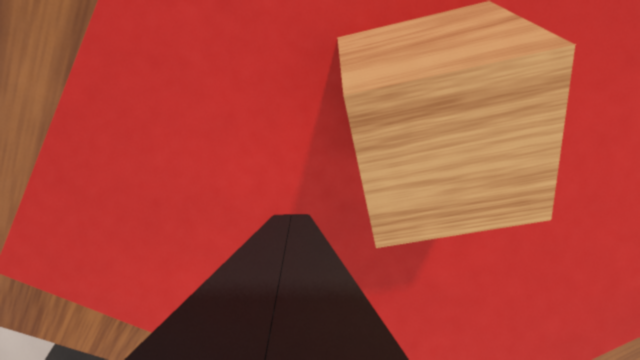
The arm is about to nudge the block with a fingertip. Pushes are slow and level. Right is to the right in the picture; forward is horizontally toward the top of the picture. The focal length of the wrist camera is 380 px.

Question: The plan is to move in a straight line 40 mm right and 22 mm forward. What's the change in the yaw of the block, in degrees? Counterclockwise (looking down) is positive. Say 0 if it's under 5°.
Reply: 0
